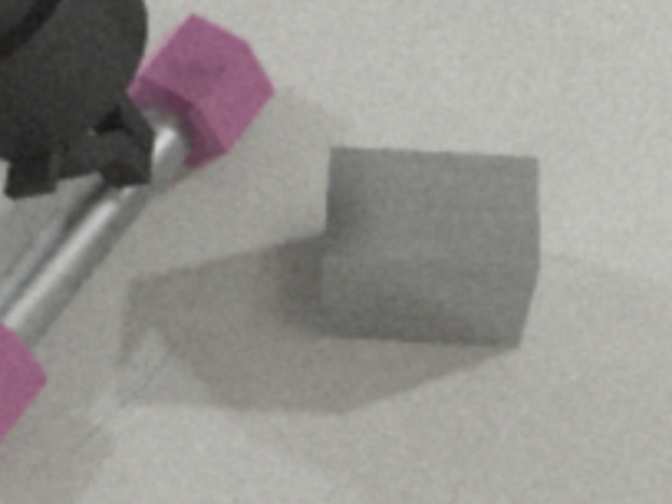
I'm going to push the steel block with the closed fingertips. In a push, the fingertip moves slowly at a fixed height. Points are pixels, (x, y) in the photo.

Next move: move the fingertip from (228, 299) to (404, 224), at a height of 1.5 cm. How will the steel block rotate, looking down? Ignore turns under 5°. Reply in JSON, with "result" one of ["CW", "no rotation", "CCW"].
{"result": "CW"}
